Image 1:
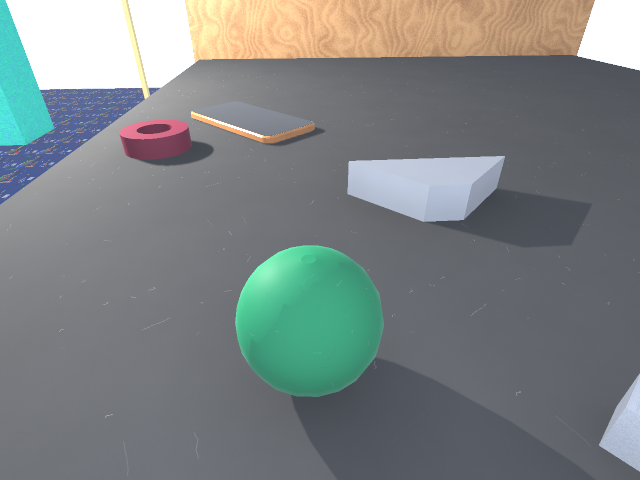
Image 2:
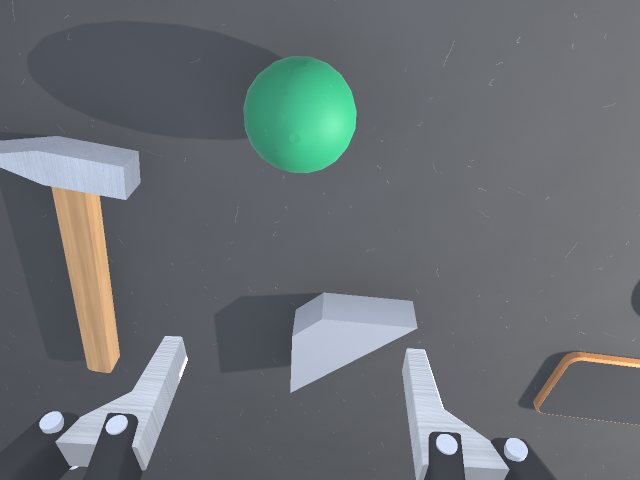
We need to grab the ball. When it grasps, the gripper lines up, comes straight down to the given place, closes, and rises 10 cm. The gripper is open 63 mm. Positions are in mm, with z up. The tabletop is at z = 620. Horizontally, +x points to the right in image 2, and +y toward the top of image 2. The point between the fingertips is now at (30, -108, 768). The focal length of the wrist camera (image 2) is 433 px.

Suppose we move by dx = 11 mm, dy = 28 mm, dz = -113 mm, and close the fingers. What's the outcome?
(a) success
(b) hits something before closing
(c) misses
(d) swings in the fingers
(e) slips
b

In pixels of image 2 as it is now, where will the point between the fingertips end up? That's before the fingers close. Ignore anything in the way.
(340, 122)

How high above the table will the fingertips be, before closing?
35 mm
